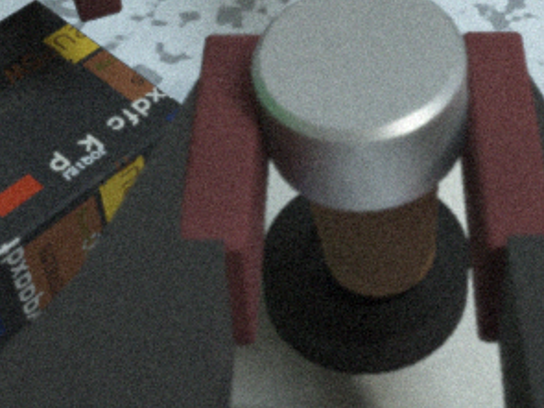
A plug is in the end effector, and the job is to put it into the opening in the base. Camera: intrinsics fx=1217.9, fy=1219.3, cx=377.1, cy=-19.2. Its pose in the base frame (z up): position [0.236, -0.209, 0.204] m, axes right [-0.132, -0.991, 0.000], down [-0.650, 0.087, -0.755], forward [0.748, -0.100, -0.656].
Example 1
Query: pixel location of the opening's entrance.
(365, 252)
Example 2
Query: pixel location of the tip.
(379, 247)
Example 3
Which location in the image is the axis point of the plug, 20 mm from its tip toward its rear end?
(369, 155)
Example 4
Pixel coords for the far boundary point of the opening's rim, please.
(365, 203)
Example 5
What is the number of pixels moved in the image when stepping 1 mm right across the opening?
7.1
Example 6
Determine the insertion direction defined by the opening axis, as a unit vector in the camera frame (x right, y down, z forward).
[0.00, 0.76, 0.66]
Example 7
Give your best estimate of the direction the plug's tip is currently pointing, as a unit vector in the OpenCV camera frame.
[0.06, 0.71, 0.70]
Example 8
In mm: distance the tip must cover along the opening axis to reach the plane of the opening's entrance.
8.0 mm
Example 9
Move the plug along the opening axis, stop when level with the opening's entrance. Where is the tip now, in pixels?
(379, 282)
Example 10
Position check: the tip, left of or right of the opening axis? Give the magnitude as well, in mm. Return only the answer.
2.0 mm right
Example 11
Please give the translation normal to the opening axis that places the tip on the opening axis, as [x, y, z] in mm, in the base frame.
[5.3, 1.3, 0.0]
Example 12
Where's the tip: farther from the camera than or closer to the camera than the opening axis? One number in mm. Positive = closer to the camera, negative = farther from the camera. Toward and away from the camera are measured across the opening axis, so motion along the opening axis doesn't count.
5.1
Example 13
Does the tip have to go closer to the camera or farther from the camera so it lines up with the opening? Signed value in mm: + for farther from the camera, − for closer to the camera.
5.1
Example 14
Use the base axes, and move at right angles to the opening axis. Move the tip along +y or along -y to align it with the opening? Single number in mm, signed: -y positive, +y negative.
-1.3
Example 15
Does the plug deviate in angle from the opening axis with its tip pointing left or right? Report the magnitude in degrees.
3.7° right
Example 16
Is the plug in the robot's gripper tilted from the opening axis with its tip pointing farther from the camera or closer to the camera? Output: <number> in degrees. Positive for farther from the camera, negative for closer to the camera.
3.3
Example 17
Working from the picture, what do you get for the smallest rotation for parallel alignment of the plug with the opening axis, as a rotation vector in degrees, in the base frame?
[4, 3, 0]
